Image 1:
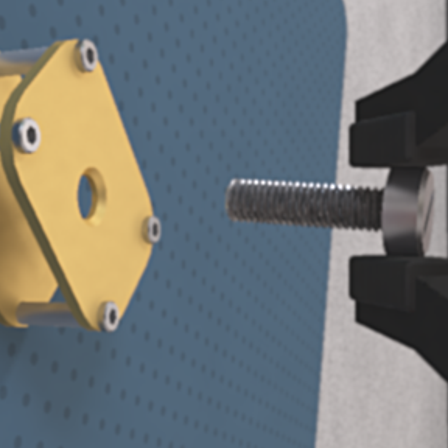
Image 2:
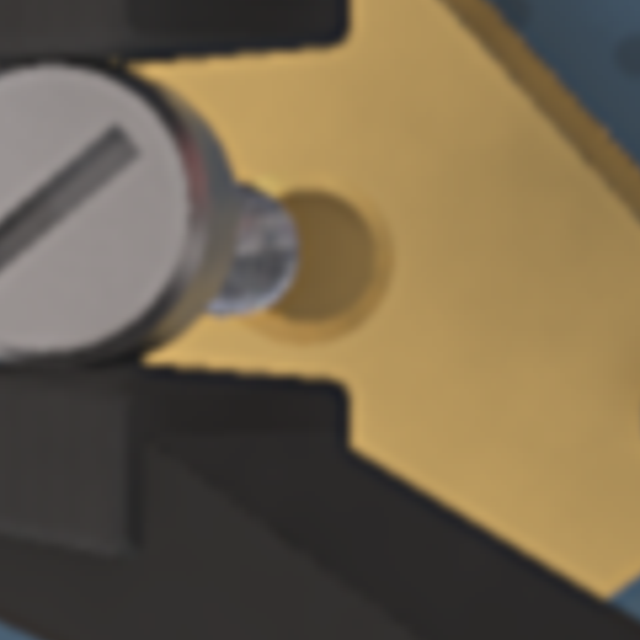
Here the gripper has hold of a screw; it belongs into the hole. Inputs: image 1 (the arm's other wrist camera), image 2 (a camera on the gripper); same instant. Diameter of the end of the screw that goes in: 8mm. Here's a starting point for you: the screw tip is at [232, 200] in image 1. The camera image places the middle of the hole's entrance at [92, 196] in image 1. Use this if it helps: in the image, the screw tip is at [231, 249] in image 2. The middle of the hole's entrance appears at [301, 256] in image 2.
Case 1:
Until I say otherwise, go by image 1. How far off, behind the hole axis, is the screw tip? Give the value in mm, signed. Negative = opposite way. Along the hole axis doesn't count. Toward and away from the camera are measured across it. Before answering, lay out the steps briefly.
Image 1: tip at [232, 200], hole at [92, 196]
Image 2: tip at [231, 249], hole at [301, 256]
Let g be the gap along the axis, d the offset away from image 1's camera, and s the offset downward in image 1
s ≈ 1.2 mm
In image 1 it looks 25.5 mm out along the axis: 0.87 g + 0.49 d = 25.5
In image 2 it looks 3.8 mm out along the axis: 0.23 g + 0.97 d - 0.09 s = 3.8
Solving: g = 31.2 mm, d = -3.4 mm
Answer: -3.4

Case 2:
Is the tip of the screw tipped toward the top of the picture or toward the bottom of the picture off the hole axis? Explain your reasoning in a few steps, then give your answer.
Tip at [232, 200]
30 mm back along its center line: [399, 211]
If it were straight, that would be at [399, 196]
The difference has a component of 14.3 px toward the bottom of the picture
At about 5.92 px/mm, that's 14.3 / 5.92 = 2.4 mm
Its tail end leans asin(2.4 / 30) = 5° that way, so its tip points toward the top of the picture
Answer: up

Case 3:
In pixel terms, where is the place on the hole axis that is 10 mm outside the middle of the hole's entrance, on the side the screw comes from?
[137, 195]

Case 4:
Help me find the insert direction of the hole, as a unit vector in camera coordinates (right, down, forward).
[-0.92, 0.01, 0.39]

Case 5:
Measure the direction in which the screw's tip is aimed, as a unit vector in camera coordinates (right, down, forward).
[-0.92, -0.07, 0.40]

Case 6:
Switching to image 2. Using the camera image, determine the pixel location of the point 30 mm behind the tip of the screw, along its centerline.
[75, 215]

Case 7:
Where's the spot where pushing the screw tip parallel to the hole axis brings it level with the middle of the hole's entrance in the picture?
[351, 238]

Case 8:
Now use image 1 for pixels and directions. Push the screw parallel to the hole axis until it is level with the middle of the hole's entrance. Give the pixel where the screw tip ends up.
[84, 202]

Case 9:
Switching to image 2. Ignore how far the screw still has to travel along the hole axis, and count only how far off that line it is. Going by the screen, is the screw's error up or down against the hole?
The error is up on the screen.
